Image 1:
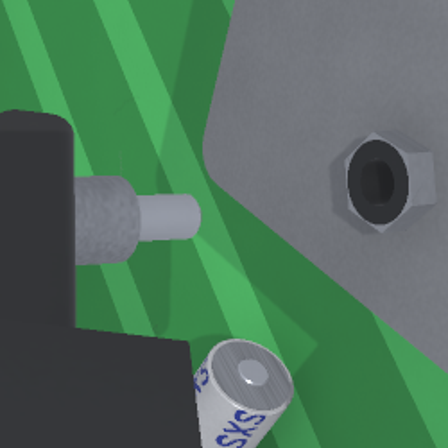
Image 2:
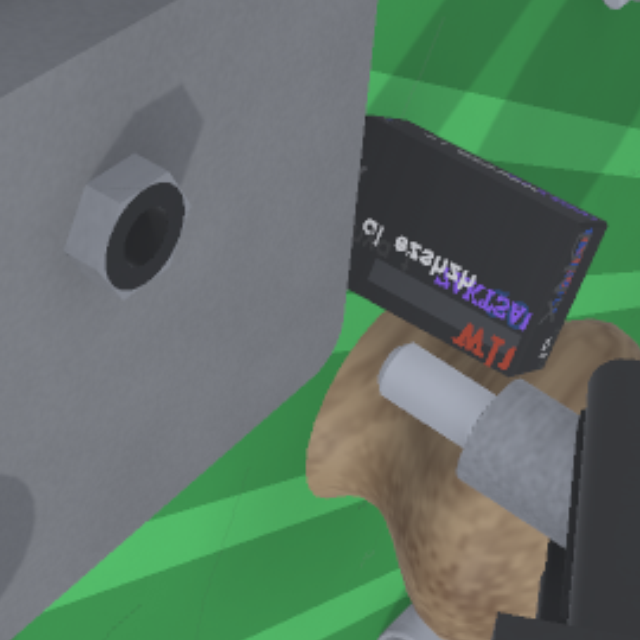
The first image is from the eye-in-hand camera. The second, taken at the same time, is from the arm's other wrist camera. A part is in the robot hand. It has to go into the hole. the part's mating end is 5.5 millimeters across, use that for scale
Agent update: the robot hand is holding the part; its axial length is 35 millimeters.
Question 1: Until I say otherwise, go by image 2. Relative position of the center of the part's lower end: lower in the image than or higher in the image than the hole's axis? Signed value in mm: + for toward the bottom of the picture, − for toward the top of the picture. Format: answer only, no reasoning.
-0.8
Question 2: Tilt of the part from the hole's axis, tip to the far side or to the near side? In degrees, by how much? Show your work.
Tip at (391, 364)
10 mm back along its center line: (481, 423)
If it were straight, that would be at (484, 416)
The difference has a component of 1.3 px to the far side
At about 3.32 px/mm, that's 1.3 / 3.32 = 0.4 mm
Its back end leans asin(0.4 / 10) = 2° that way, so its tip points to the near side
So: Near side, 2°
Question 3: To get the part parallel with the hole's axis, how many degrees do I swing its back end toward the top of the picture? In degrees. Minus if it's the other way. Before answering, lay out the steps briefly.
Tip at (391, 364)
10 mm back along its center line: (481, 423)
If it were straight, that would be at (484, 416)
The difference has a component of 6.9 px toward the bottom of the picture
At about 11.36 px/mm, that's 6.9 / 11.36 = 0.6 mm
Its back end leans asin(0.6 / 10) = 3° that way, so its tip points toward the top of the picture
So: 3
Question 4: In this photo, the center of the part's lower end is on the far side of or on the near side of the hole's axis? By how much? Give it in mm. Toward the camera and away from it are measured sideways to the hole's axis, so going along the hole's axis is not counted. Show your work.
Image 2: tip at (391, 364), hole at (145, 236)
Image 1: tip at (192, 216), hole at (377, 182)
Let g be the gap along the axis, d the offset away from image 2's camera, and s the offset downward in image 2
s ≈ -0.8 mm
In image 2 it looks 23.7 mm out along the axis: 0.86 g + 0.51 d = 23.7
In image 1 it looks 1.9 mm across the axis (down is positive): -0.98 d - 0.22 s = 1.9
Solving: g = 28.6 mm, d = -1.8 mm
So: Near side, 1.8 mm
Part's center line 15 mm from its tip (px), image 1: (87, 220)
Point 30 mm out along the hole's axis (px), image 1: (183, 201)
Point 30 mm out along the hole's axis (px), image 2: (405, 382)
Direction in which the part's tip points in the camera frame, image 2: [-0.82, -0.54, 0.20]
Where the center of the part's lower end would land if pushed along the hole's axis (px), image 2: (140, 224)
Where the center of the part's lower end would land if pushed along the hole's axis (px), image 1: (376, 197)
